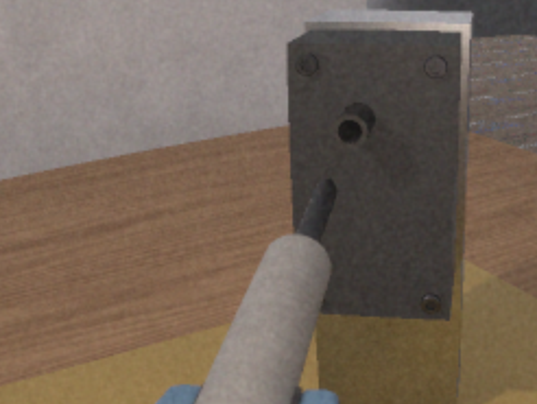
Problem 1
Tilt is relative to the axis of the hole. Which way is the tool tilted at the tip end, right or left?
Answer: Left
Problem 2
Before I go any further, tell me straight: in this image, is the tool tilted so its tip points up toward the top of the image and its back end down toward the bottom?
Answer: Yes
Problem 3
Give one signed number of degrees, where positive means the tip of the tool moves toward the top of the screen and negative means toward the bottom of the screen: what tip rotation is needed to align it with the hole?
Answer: -2
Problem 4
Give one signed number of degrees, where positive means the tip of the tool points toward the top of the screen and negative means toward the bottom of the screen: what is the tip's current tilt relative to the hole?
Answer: 2
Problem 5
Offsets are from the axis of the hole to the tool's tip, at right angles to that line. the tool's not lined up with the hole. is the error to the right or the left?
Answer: to the right
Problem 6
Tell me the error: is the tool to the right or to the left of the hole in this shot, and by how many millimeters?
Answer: To the right, 1.8 millimeters
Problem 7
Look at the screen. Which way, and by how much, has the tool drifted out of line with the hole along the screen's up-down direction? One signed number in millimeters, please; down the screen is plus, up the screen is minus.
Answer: +1.5 mm
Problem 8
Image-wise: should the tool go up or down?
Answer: Up
